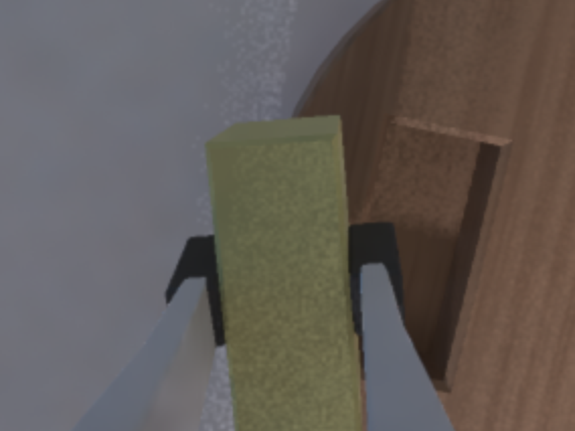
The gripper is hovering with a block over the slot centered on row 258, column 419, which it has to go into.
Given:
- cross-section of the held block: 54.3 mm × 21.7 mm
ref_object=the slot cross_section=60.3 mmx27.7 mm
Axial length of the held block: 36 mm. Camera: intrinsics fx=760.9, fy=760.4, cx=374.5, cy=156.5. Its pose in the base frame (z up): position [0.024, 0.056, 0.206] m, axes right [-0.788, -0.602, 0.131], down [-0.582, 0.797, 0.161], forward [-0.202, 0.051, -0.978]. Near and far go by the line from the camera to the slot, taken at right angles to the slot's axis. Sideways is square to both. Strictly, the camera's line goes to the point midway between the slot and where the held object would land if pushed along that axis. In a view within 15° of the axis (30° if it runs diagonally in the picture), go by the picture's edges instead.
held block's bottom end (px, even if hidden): (299, 244)
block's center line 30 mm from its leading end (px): (288, 287)
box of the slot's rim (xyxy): [335, 123, 504, 384]
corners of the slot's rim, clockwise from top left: (390, 123), (504, 147), (445, 384), (335, 367)
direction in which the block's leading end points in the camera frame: [-0.03, -0.14, 0.99]
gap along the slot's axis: 13 mm
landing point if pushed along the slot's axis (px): (297, 229)
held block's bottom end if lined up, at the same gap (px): (429, 275)

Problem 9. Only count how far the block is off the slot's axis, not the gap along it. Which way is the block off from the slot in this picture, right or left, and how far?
Left, 24 mm

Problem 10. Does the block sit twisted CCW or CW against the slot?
It sits twisted 17° CCW.

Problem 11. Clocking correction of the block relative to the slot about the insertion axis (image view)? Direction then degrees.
CW 17 deg

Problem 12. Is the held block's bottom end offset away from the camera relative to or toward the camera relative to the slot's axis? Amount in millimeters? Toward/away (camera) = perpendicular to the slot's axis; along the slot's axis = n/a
toward, 18 mm

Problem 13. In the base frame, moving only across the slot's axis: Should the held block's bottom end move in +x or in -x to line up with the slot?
-x

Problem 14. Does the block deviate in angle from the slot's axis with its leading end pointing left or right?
right

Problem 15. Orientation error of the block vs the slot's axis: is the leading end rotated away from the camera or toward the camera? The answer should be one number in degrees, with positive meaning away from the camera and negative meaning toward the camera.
3

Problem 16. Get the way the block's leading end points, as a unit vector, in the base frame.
[-0.09, -0.04, -0.99]

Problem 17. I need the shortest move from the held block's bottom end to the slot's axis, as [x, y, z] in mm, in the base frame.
[-27.7, -10.8, 0.0]

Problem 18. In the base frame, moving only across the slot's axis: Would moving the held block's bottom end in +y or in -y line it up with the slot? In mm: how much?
-y, 11 mm

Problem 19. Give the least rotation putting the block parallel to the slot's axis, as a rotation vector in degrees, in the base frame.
[2, -5, 0]
